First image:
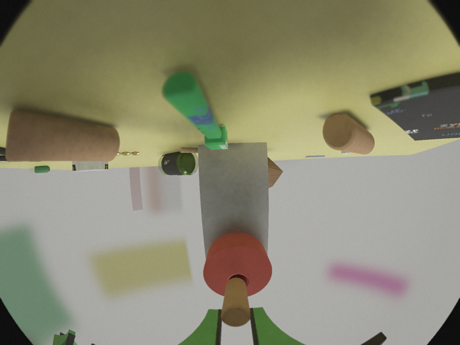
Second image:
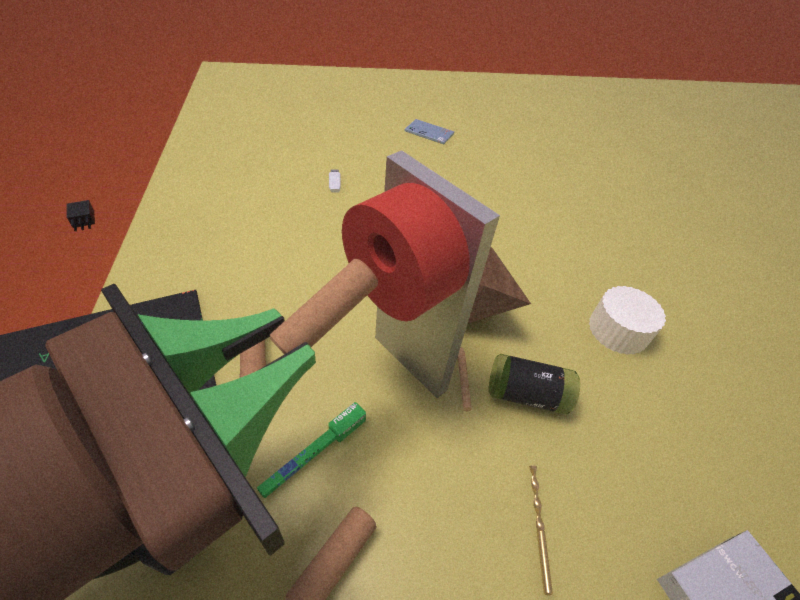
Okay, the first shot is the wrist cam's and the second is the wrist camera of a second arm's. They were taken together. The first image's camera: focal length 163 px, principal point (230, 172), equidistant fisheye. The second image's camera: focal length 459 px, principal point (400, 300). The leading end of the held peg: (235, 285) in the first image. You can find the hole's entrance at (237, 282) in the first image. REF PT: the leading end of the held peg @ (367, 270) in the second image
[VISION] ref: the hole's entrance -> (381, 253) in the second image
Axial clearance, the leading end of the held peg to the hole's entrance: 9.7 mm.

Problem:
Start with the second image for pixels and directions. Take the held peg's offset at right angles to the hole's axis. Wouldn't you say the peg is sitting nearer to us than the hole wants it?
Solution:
No
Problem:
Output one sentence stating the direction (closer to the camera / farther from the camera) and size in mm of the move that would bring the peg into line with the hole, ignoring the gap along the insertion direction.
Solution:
Move it 2.1 mm closer to the camera.
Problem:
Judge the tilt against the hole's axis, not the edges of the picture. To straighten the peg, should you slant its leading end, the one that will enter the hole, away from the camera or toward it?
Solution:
away
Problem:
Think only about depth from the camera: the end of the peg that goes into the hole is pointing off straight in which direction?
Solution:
Toward the camera
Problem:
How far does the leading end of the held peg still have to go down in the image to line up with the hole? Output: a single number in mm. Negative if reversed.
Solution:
-4.0
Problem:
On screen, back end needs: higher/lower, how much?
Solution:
Higher, 13°
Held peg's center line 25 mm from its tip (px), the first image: (235, 298)
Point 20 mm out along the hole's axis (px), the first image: (238, 297)
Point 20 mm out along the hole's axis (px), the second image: (346, 271)
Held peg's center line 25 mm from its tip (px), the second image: (326, 308)
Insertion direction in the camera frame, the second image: [0.74, -0.46, 0.49]
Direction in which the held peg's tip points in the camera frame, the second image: [0.71, -0.67, 0.21]
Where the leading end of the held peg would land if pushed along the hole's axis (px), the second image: (383, 261)
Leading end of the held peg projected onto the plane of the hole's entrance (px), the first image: (235, 278)
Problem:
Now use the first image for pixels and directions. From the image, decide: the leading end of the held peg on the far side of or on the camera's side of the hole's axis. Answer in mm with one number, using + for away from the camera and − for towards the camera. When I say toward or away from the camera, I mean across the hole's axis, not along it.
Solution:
-4.1
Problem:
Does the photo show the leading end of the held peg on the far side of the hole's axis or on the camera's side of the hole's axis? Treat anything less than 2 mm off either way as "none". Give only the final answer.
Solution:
Camera's side
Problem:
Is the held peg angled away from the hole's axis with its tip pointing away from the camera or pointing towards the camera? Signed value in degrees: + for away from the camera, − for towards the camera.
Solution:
20
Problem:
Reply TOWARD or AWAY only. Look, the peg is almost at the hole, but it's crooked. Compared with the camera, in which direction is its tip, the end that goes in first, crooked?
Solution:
AWAY
